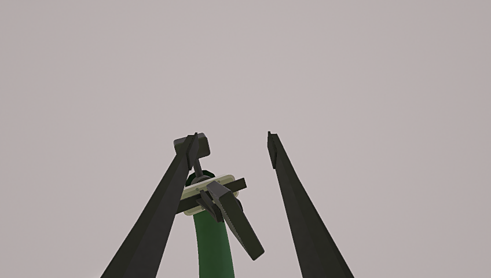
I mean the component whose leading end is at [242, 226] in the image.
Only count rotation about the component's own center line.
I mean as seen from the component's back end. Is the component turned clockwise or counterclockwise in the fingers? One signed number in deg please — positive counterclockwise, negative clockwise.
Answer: -13
